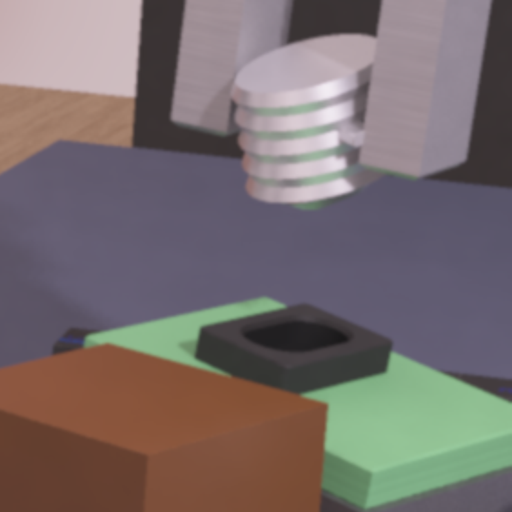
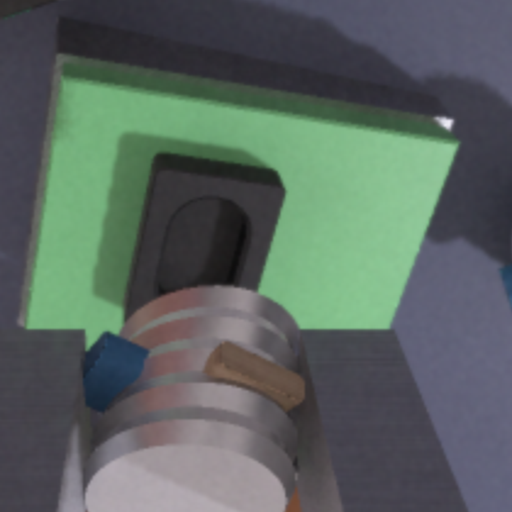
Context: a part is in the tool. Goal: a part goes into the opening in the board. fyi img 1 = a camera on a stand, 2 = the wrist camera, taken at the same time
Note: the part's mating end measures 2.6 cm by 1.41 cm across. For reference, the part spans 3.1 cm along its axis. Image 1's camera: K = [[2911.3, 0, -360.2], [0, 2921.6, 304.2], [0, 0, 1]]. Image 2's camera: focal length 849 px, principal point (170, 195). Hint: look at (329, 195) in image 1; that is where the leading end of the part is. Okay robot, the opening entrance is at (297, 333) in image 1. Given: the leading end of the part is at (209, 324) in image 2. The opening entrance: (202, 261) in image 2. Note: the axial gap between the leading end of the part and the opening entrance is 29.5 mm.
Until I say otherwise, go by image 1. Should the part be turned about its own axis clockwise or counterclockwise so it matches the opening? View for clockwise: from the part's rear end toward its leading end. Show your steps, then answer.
Across its leading end, its midline runs from (298, 207) to (359, 183)
Matched to the opening, that would run from (306, 210) to (351, 181)
So it's rolled about 18° clockwise
Answer: Counterclockwise

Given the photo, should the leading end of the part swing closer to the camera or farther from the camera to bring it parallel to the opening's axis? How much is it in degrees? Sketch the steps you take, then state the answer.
If it were straight, the part would be seen about 74° from end-on
It's seen about 65° from end-on
Its rear end leans 74 - 65 = 9° closer to the camera, so its leading end points farther from the camera
Answer: Closer, 9°

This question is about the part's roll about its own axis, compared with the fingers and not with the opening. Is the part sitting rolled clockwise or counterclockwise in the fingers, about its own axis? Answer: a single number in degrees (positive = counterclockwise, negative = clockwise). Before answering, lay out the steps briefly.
Across its leading end, its midline runs from (298, 207) to (359, 183)
Square in the fingers, that would run from (312, 211) to (346, 180)
So it's rolled about 29° clockwise
Answer: -29

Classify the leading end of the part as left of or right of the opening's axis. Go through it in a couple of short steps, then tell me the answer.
Leading end at (329, 195), opening at (297, 333)
Gap along the axis ≈ 29.5 mm
Pushed straight in, it lands at (303, 324)
Its miss has a component of 4.0 px right
Scale that way ≈ 4.74 px/mm
Offset = 4.0 / 4.74 = 0.8 mm
Answer: Right

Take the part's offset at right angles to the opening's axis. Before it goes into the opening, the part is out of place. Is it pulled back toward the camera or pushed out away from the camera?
Pushed out

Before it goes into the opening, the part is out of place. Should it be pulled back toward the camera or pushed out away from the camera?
Pulled back

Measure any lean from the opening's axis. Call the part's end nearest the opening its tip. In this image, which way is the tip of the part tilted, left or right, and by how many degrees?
Right, 18 degrees

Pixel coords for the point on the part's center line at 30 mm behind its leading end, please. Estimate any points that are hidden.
(309, 66)

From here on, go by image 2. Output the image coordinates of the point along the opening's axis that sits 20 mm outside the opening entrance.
(213, 322)

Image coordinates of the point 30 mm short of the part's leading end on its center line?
(182, 499)

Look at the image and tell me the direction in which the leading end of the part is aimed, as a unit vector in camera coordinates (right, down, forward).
[0.15, -0.67, 0.72]

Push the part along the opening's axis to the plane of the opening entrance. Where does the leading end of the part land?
(192, 232)
